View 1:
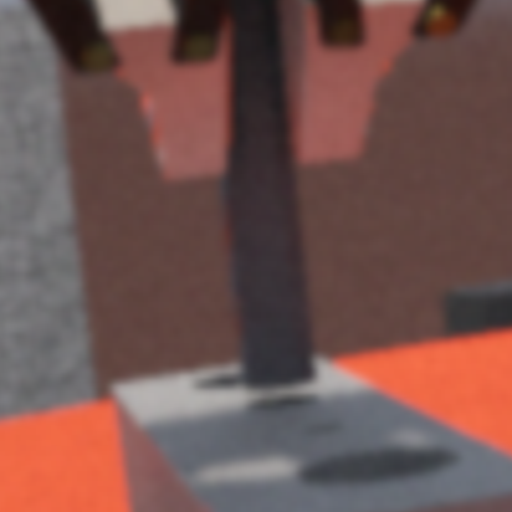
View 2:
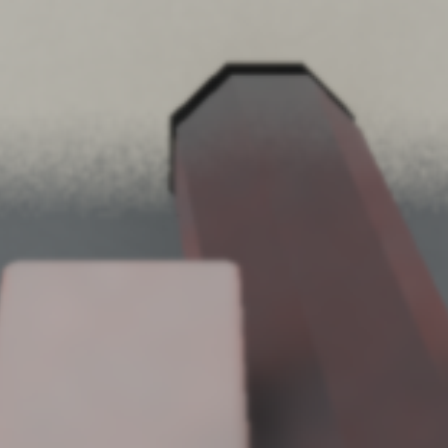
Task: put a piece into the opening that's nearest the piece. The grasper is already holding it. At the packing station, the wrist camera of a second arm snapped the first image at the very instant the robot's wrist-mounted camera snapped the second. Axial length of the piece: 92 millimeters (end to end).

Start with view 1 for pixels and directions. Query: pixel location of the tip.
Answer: (280, 384)

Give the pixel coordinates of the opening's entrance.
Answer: (281, 400)

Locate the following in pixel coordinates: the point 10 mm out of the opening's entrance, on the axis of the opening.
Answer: (274, 341)

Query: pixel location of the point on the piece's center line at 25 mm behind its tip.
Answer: (263, 234)

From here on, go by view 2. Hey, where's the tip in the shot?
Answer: (266, 165)

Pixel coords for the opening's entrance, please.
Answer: (261, 153)

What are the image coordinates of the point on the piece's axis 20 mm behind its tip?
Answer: (299, 268)

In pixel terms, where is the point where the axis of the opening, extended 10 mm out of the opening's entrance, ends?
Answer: (275, 199)

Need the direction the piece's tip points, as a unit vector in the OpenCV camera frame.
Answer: [0.00, -0.37, 0.93]

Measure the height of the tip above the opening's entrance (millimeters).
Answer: 3

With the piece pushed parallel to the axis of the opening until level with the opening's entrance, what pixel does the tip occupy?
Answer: (263, 153)

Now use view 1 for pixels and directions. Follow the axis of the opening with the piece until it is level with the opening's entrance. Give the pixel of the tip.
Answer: (281, 400)
